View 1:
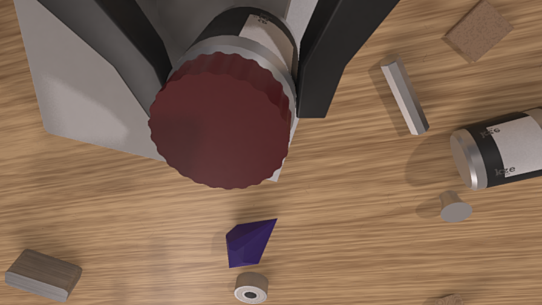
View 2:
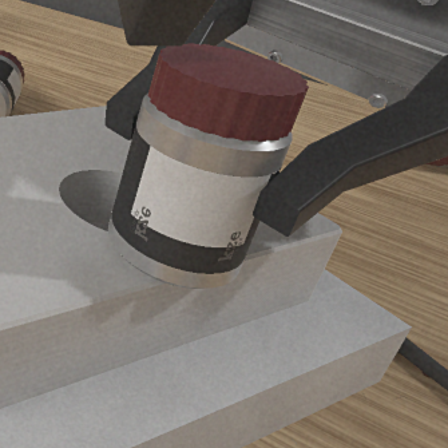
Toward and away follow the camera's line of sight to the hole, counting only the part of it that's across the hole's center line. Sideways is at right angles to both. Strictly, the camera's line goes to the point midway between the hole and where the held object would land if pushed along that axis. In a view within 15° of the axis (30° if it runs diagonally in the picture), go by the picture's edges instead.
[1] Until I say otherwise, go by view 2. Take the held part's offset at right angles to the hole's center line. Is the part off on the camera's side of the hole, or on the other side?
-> the camera's side

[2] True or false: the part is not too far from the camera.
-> True

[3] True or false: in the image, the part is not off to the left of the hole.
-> True

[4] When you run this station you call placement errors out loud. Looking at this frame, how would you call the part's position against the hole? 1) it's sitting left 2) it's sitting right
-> 2
